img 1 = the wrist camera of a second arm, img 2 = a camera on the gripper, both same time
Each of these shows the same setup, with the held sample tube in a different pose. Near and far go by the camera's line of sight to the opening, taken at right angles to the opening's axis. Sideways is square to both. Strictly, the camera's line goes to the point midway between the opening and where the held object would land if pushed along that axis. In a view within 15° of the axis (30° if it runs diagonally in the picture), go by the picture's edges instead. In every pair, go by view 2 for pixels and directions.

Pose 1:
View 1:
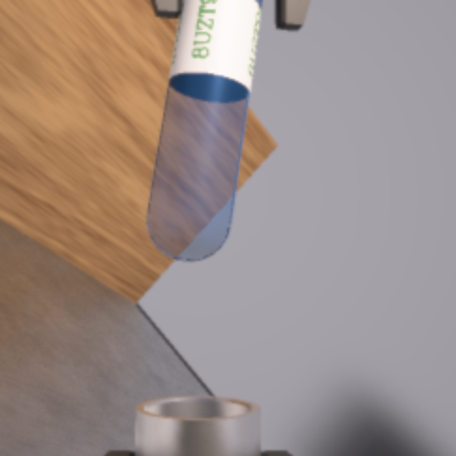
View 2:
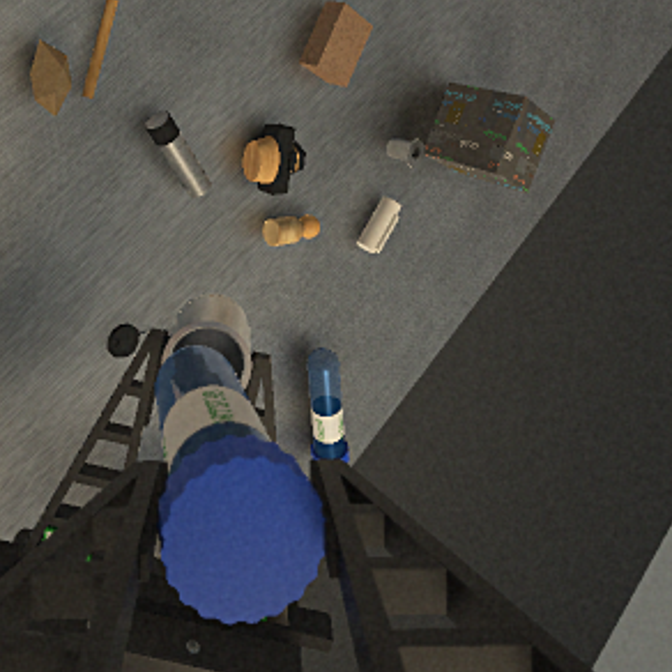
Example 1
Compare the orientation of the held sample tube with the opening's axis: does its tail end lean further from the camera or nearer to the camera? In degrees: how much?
2 deg nearer

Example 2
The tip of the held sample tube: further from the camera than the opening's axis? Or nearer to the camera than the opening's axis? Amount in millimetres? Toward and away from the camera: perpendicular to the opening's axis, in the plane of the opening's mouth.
6.3 mm nearer

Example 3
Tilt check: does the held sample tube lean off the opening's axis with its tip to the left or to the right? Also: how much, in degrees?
8 deg left

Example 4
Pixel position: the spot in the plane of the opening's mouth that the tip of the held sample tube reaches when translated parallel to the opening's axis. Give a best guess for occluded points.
(198, 344)

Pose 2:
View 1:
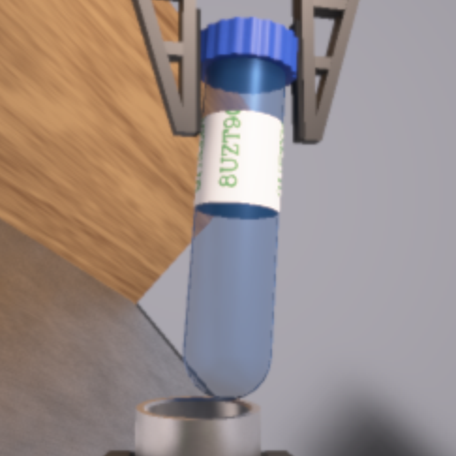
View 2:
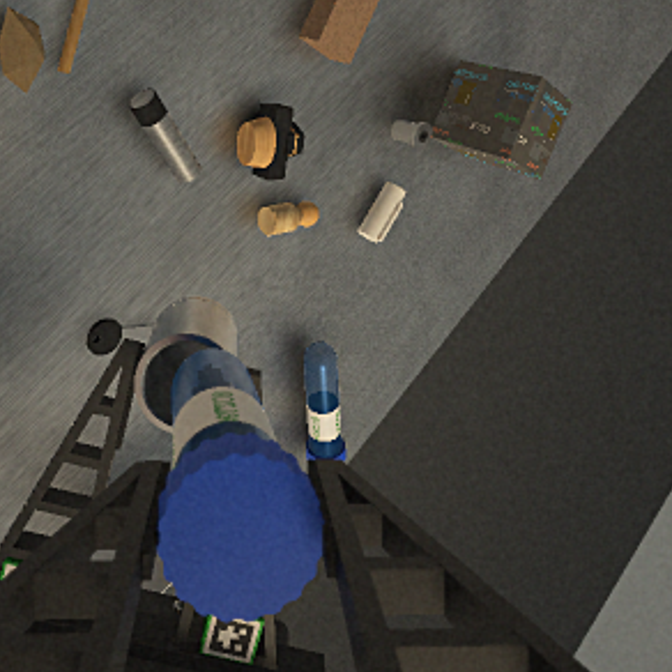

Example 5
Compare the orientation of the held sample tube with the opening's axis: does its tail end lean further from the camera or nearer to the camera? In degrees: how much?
4 deg nearer

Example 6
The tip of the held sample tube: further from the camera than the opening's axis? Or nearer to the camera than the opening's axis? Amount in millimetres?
2.8 mm nearer

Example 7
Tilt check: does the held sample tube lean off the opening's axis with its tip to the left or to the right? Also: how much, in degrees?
5 deg left

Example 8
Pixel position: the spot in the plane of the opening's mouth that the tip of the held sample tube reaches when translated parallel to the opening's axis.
(210, 378)

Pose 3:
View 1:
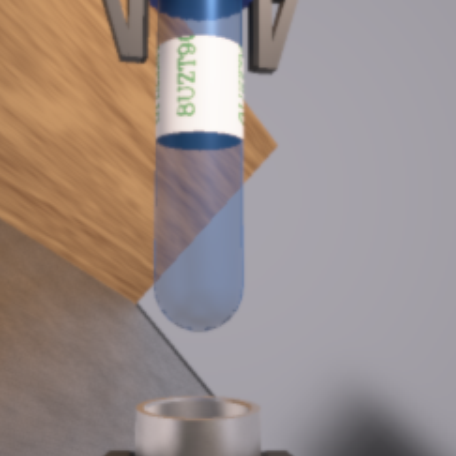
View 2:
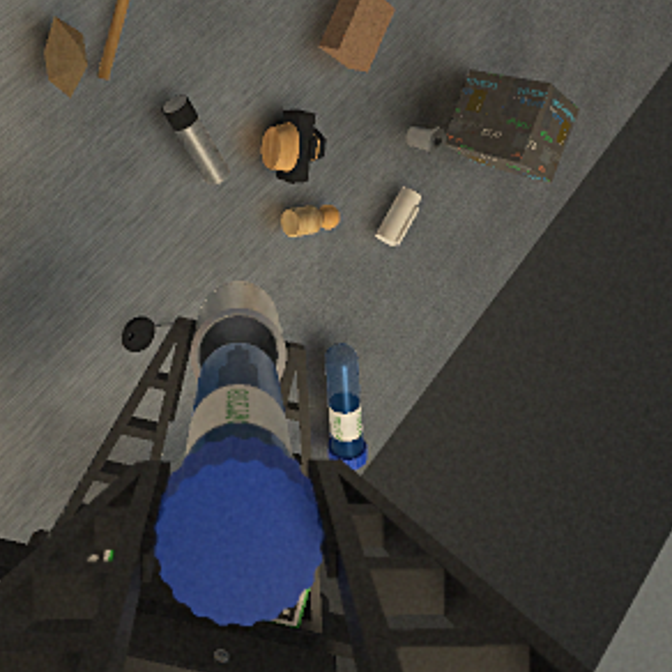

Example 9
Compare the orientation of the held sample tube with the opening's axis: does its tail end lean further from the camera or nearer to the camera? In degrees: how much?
0 deg

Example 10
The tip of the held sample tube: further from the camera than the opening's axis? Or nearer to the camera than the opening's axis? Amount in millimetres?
0.0 mm

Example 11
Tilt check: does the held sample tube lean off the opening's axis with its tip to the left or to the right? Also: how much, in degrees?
0 deg

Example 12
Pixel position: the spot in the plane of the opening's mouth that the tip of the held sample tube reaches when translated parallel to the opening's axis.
(238, 355)

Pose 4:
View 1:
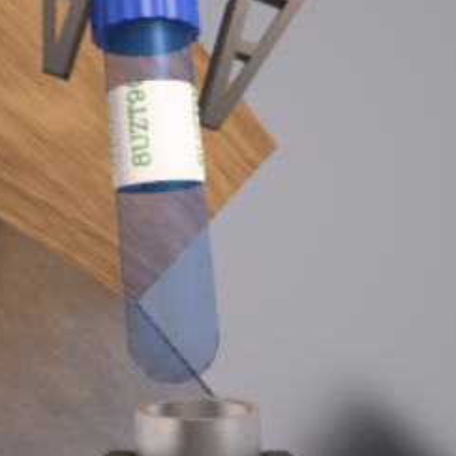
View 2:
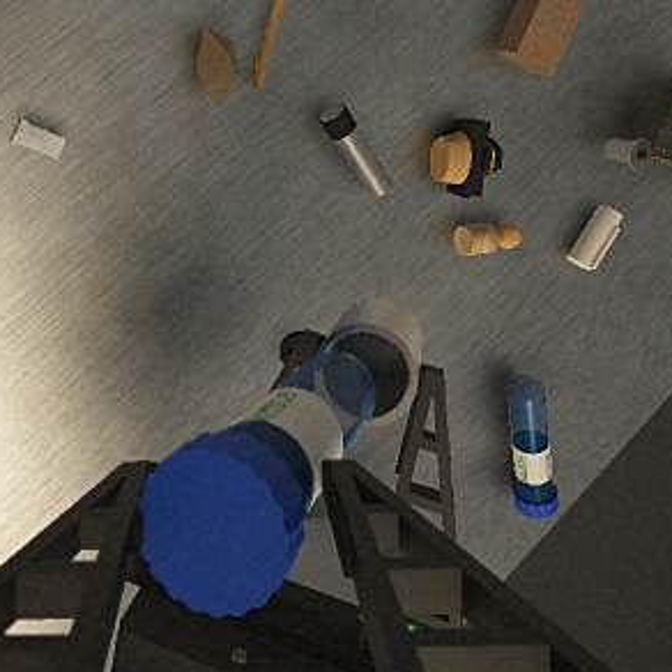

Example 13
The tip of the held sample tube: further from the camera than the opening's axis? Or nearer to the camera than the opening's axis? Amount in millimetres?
2.9 mm further

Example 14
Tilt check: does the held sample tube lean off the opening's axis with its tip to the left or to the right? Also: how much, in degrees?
5 deg right

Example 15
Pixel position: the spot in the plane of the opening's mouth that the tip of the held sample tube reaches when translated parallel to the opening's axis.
(346, 377)

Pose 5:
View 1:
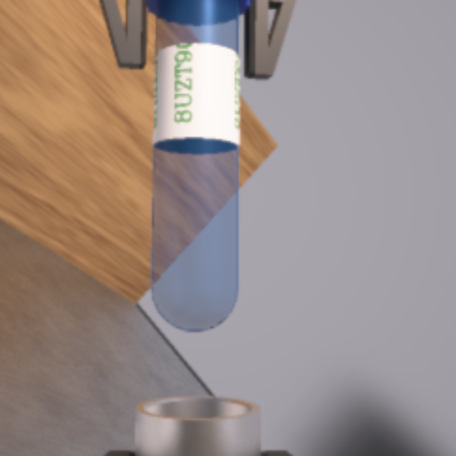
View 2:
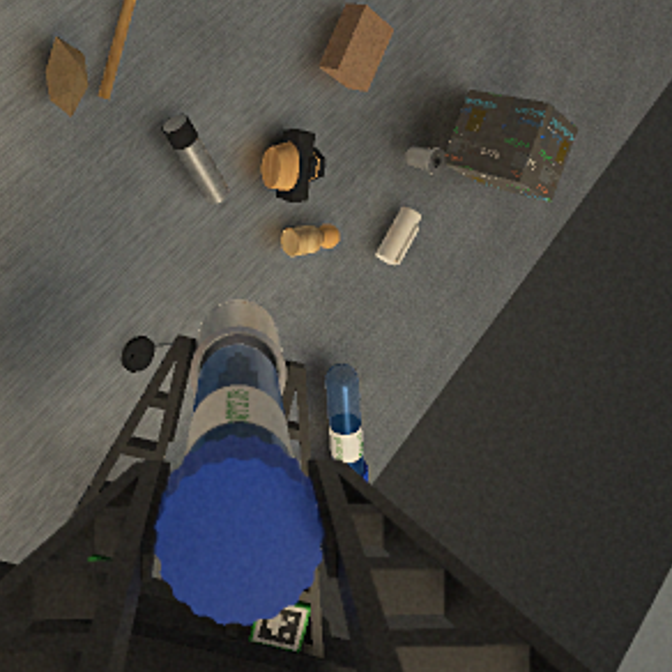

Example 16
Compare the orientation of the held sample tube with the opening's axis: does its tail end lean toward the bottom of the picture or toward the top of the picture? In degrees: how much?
1 deg down

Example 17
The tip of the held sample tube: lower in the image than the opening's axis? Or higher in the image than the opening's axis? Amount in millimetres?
4.5 mm higher

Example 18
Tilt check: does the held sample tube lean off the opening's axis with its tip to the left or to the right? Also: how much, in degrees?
0 deg

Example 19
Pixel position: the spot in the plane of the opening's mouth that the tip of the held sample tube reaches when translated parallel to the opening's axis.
(238, 359)
